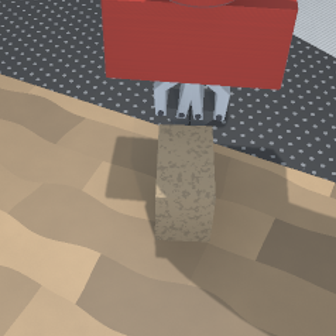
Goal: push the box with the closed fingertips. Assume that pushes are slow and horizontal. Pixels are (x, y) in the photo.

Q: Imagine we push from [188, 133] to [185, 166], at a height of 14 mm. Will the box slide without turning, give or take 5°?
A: Yes.
